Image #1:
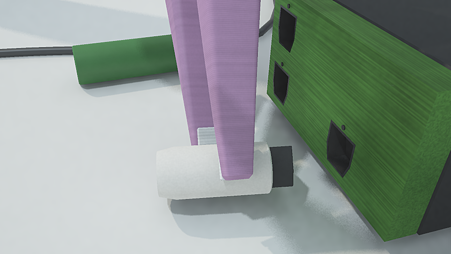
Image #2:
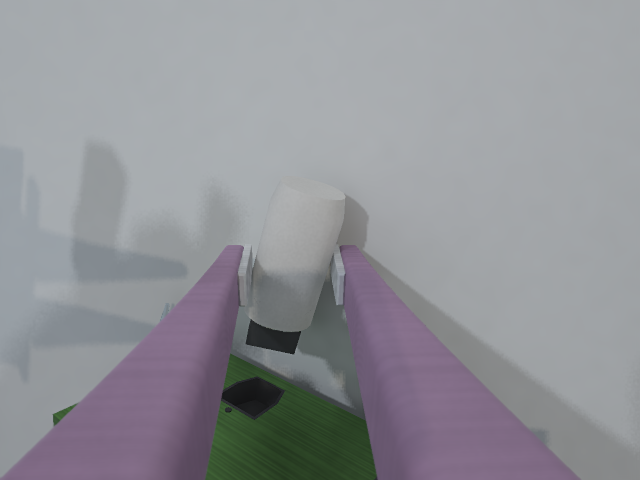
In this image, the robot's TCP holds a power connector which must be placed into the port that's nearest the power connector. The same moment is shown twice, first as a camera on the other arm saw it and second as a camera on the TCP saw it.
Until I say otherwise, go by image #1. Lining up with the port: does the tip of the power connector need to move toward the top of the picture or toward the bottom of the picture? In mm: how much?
Up, 2.2 mm
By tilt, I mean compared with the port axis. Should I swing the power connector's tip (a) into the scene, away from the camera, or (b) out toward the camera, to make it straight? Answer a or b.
a
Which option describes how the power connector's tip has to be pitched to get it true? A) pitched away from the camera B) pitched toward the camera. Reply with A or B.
A
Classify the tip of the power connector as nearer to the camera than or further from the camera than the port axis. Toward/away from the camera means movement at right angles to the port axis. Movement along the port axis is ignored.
Further
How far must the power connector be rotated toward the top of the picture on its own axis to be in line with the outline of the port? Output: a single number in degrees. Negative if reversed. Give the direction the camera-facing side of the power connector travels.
-38
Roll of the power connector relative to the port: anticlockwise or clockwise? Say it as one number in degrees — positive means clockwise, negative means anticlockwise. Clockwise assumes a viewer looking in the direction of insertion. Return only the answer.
-38
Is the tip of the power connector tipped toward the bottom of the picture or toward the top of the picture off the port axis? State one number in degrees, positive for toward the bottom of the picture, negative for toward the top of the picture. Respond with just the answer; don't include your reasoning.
+7
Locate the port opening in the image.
(338, 150)
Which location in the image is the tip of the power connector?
(288, 165)
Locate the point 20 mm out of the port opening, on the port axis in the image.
(289, 159)
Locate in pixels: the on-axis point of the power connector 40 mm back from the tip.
(180, 172)
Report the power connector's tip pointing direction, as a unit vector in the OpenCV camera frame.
[1.00, -0.05, 0.08]
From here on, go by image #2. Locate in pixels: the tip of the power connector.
(271, 335)
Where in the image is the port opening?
(252, 394)
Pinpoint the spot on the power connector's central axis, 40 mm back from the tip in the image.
(305, 215)
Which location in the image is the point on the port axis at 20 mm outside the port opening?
(256, 336)
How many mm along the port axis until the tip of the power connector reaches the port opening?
19.1 mm
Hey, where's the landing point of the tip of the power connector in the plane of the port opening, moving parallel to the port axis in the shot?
(267, 390)
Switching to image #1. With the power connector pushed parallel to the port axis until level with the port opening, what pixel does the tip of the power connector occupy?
(334, 157)
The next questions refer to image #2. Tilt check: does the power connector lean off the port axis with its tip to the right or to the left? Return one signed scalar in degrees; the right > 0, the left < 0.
-10
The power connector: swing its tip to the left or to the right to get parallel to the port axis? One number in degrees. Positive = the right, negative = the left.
+10
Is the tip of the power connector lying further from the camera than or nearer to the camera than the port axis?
Further
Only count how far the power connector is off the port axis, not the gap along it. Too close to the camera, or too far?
Too far.
